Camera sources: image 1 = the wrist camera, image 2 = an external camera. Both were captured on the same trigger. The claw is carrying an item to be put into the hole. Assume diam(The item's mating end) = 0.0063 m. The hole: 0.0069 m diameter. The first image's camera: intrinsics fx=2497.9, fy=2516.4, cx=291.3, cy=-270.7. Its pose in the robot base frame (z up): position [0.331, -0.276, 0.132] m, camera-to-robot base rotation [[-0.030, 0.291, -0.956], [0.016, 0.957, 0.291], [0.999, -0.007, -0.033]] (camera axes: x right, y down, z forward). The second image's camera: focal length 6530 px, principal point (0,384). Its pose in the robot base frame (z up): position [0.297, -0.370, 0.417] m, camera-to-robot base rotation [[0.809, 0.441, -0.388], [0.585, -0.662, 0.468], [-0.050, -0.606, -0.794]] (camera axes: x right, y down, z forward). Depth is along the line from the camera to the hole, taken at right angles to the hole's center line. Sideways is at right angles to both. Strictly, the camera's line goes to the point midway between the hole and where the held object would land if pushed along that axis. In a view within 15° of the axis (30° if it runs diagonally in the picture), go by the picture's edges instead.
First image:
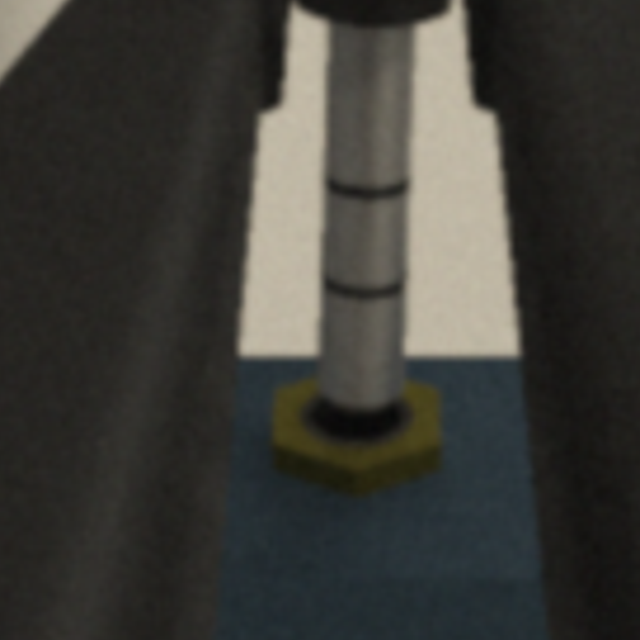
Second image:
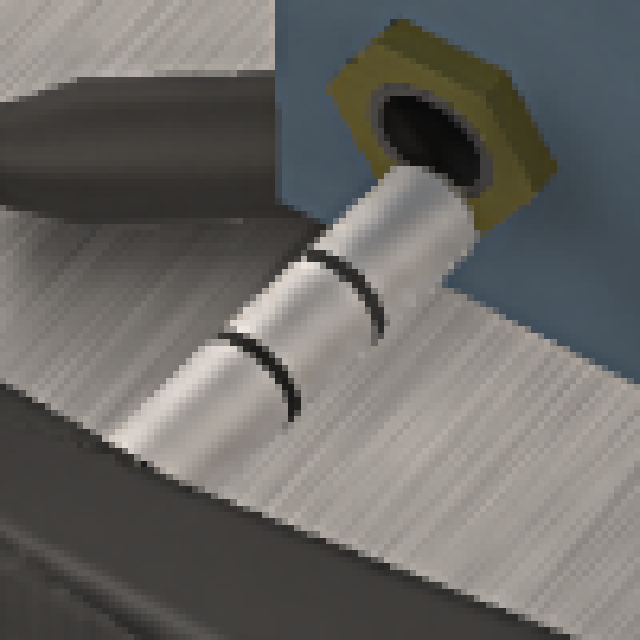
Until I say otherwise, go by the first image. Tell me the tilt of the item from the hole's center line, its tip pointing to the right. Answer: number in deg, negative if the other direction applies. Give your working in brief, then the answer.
Tip at (360,396)
20 mm back along its center line: (368,136)
If it were straight, that would be at (357,145)
The difference has a component of 10.6 px to the right
At about 14.09 px/mm, that's 10.6 / 14.09 = 0.8 mm
Its rear end leans asin(0.8 / 20) = 2° that way, so its tip points to the left
Answer: -2

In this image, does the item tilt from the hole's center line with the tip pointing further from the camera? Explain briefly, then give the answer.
Tip at (360,396)
20 mm back along its center line: (368,136)
If it were straight, that would be at (357,145)
The difference has a component of 10.5 px further from the camera
At about 6.35 px/mm, that's 10.5 / 6.35 = 1.7 mm
Its rear end leans asin(1.7 / 20) = 5° that way, so its tip points nearer to the camera
Answer: No

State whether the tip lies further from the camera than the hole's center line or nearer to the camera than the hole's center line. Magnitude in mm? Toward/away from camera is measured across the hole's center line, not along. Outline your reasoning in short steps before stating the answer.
The first image: tip at (360,396), hole at (356,415)
The second image: tip at (441,200), hole at (430,140)
Let g be the gap along the axis, d the offset away from the first image's camera, and s the offset to the right in the first image
s ≈ 0.3 mm
In the first image it looks 1.3 mm out along the axis: 0.85 g + 0.53 d = 1.3
In the second image it looks 2.7 mm across the axis (right is positive): -0.91 d - 0.42 s = 2.7
Solving: g = 3.5 mm, d = -3.1 mm
Answer: 3.1 mm nearer
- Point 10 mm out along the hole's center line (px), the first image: (355,295)
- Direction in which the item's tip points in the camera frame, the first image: [-0.02, 0.98, 0.21]
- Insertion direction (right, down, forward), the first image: [0.02, 0.96, 0.29]
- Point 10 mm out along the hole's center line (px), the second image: (331,256)
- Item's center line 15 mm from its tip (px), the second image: (273,360)
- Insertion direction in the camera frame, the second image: [0.59, -0.66, 0.47]
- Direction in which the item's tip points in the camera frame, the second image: [0.65, -0.60, 0.46]
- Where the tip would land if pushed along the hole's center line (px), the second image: (475,160)
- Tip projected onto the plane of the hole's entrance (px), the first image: (360,438)

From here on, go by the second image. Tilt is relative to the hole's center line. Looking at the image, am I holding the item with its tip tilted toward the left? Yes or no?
No

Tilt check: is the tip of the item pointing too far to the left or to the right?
right
